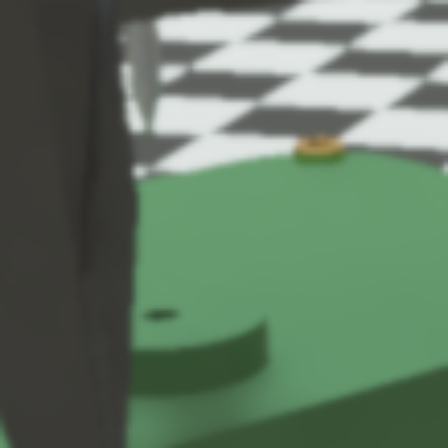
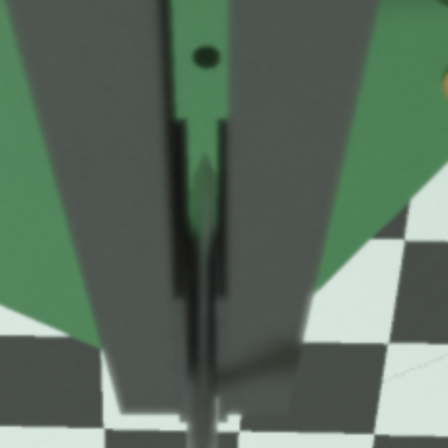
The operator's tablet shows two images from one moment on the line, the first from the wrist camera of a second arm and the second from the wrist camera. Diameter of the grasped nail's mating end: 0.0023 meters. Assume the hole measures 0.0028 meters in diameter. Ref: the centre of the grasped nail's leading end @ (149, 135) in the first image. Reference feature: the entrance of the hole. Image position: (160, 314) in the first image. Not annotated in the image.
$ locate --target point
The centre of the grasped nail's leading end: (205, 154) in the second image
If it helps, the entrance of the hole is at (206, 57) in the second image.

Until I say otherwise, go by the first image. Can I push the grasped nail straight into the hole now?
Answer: Yes. It's lined up and straight, so slide it straight in.
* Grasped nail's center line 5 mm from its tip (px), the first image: (145, 67)
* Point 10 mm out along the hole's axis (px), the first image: (153, 184)
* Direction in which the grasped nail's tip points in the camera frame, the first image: [0.03, 0.94, 0.33]
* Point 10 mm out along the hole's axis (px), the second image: (206, 126)
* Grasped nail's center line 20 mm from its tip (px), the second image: (203, 318)
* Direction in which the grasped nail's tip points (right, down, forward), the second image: [0.00, -0.74, 0.67]
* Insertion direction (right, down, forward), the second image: [0.00, -0.74, 0.67]
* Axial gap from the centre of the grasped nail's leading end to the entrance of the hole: 13.7 mm
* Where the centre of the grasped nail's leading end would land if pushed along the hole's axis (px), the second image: (206, 58)
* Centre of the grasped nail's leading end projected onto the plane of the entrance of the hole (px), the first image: (159, 314)
